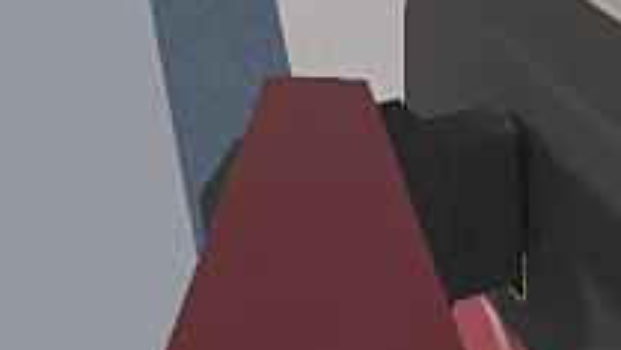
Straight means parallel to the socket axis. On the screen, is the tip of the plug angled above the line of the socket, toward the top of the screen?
Yes

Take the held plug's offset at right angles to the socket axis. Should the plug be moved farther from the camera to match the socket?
Yes

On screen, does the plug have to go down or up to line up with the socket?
Down

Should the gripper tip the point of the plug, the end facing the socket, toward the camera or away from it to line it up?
Away from it
